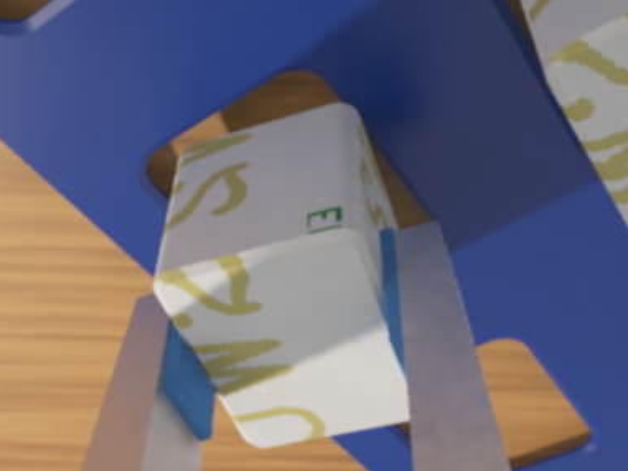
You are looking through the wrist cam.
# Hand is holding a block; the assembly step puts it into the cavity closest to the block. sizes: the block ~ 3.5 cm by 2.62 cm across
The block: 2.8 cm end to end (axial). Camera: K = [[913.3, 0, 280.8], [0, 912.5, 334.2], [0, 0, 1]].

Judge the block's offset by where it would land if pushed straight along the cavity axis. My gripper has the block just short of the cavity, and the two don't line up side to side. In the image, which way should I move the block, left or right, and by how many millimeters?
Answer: Left, 1 mm
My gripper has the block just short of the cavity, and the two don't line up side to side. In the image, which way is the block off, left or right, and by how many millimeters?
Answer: Right, 1 mm
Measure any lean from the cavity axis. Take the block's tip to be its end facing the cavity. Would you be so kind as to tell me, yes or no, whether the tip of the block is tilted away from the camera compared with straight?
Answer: Yes
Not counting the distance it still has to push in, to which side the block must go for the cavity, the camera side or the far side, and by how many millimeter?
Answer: To the camera side, 1 mm.
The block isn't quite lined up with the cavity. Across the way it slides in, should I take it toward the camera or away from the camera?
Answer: toward
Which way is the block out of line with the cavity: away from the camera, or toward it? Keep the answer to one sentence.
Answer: It is out of line away from the camera.
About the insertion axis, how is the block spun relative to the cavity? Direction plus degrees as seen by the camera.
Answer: CW 15°
